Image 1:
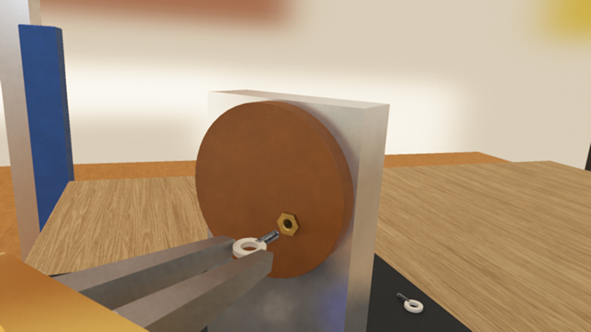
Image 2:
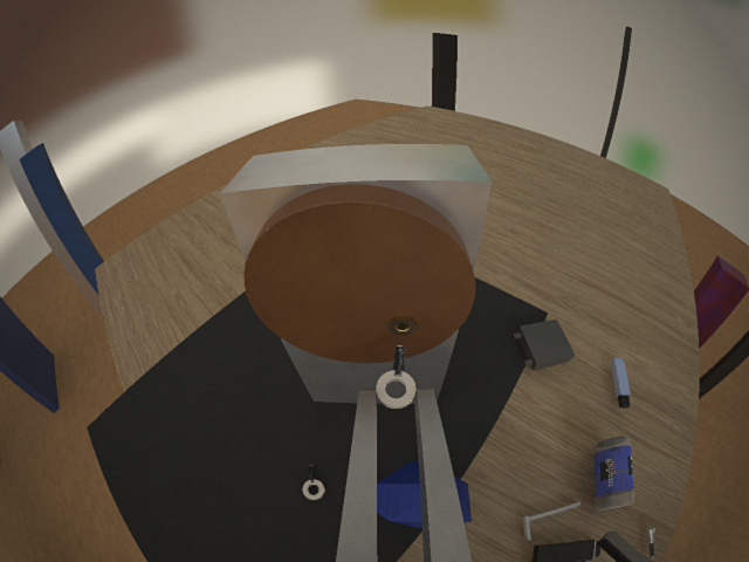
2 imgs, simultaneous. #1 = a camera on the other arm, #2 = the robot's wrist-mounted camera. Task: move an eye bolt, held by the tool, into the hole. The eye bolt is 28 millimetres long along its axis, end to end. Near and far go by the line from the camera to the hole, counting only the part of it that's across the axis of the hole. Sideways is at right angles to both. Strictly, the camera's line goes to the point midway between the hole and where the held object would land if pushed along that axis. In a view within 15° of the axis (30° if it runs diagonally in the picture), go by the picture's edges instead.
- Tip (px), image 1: [275, 234]
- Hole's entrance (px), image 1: [287, 224]
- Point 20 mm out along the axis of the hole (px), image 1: [266, 236]
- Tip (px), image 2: [400, 347]
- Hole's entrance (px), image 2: [402, 327]
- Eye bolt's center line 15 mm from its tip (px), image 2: [397, 378]
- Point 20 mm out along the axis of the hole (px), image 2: [403, 365]
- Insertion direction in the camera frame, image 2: [0.03, -0.71, 0.71]
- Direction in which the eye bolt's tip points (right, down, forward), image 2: [0.14, -0.75, 0.64]
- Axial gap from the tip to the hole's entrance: 9 mm
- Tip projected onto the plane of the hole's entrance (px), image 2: [400, 330]
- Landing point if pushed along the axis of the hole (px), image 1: [285, 228]
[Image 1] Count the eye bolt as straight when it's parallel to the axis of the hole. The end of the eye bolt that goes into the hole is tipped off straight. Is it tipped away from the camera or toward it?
toward
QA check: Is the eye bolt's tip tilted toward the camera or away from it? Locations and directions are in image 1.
The tip is tilted 8° toward the camera.
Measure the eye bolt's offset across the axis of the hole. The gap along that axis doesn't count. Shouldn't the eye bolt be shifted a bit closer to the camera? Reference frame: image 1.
Yes
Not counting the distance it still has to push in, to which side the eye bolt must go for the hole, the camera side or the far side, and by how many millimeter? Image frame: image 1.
To the camera side, 3 mm.
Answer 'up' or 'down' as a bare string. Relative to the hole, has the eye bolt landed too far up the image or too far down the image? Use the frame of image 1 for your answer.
down
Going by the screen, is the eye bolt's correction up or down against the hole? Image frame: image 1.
The correction is up on the screen.
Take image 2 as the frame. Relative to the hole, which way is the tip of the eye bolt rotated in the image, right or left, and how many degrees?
Right, 6 degrees
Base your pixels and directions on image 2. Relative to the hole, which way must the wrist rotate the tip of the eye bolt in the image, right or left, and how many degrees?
Left, 6 degrees
